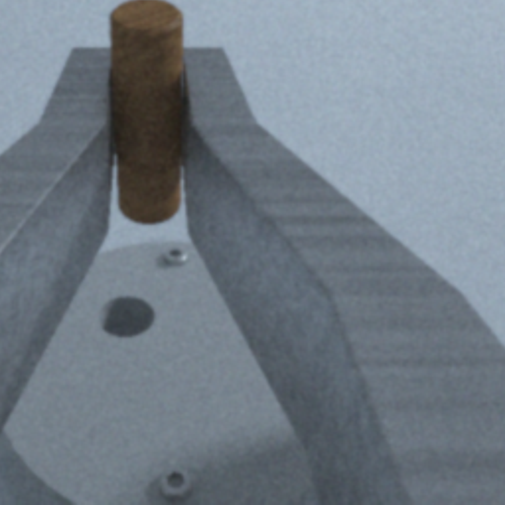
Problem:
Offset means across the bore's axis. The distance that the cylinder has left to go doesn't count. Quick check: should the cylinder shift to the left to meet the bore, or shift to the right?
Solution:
It should shift to the left.

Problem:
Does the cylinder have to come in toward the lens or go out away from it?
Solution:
out

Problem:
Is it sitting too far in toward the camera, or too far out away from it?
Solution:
Too far in toward the camera

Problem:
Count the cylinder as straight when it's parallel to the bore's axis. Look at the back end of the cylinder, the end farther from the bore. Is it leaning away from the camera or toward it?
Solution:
Toward it

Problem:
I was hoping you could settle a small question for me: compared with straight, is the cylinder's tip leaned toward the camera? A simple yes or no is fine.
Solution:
No
